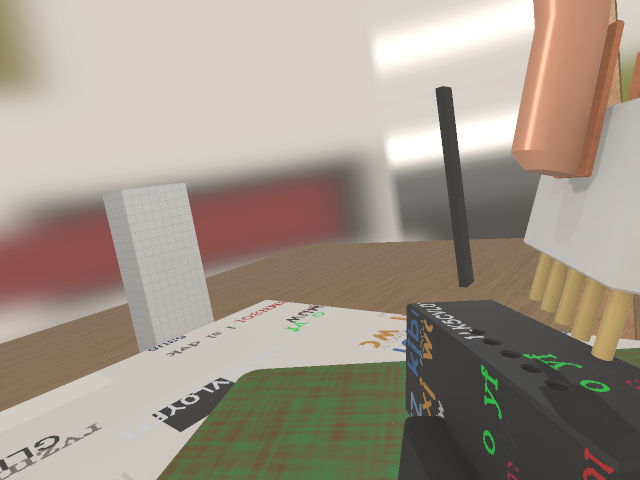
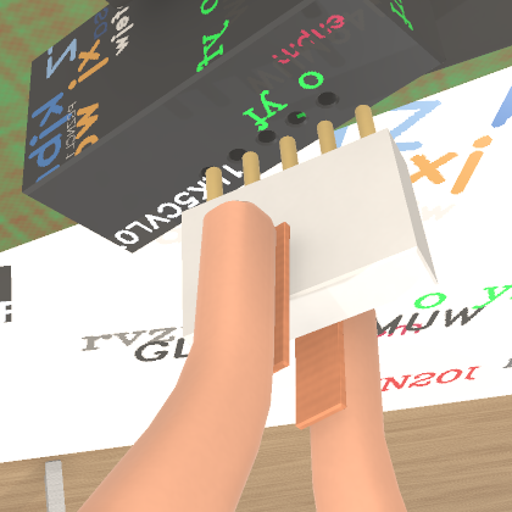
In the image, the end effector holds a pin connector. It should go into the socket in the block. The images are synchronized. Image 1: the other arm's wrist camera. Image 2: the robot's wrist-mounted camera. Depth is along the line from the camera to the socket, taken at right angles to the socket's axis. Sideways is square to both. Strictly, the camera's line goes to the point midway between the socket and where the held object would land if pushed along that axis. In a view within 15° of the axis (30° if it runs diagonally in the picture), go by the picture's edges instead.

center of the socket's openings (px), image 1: (510, 354)
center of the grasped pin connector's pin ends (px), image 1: (562, 322)
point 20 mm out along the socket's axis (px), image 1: (516, 223)
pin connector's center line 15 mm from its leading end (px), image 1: (594, 216)
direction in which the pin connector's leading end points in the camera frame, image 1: [-0.16, 0.97, 0.20]
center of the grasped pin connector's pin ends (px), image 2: (287, 142)
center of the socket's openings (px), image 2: (267, 138)
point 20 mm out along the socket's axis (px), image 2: (281, 264)
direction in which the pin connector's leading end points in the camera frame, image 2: [-0.09, -0.57, 0.82]
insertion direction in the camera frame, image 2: [-0.10, -0.72, 0.69]
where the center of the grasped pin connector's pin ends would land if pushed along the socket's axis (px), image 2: (282, 103)
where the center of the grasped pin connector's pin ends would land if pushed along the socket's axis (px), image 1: (560, 368)
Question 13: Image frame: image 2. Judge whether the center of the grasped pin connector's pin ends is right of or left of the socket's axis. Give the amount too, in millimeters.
2.5 mm right
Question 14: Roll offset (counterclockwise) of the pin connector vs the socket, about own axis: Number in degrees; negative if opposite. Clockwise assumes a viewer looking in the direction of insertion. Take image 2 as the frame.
-16
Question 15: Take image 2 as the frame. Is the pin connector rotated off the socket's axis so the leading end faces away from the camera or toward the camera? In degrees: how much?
11 degrees away
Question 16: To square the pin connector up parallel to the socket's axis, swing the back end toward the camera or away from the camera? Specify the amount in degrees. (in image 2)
11 degrees away
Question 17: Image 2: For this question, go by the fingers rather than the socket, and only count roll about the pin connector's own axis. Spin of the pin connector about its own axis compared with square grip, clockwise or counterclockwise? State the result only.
clockwise
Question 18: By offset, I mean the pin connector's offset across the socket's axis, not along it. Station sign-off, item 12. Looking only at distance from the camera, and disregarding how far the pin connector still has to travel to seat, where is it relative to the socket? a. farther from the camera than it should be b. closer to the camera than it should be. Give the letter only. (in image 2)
b
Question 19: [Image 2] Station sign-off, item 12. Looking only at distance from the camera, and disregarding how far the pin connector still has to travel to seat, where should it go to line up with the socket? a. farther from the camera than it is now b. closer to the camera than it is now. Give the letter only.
a
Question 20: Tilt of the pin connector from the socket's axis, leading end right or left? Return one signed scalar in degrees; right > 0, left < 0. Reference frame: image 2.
0
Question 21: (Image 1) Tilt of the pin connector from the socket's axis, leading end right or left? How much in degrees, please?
11 degrees left
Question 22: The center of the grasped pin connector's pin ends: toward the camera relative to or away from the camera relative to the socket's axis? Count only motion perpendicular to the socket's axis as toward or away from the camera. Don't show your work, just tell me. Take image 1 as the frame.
toward
